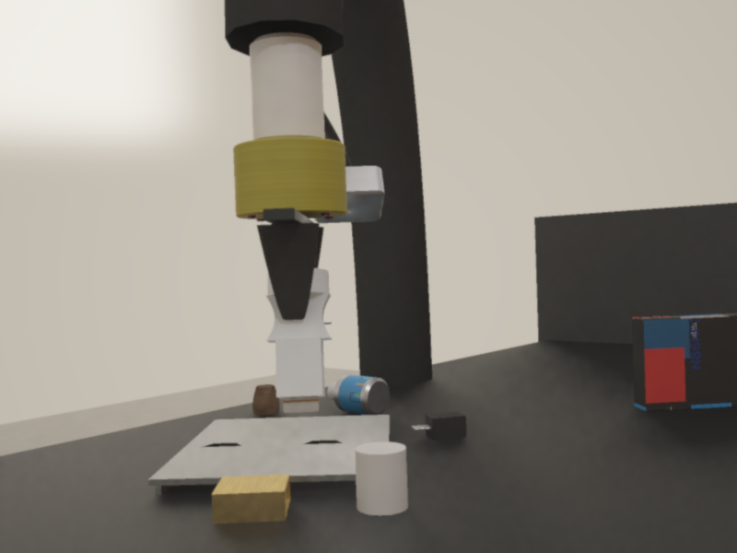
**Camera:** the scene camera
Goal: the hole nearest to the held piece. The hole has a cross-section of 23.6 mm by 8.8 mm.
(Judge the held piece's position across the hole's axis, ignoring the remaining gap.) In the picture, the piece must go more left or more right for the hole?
More right
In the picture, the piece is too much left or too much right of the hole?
Too much left
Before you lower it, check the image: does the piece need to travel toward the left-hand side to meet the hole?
No
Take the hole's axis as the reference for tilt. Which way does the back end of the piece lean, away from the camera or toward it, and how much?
Away from the camera, 12 degrees.
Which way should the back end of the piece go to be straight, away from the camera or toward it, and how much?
Toward the camera, 12 degrees.
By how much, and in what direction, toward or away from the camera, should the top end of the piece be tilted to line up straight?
12° toward the camera
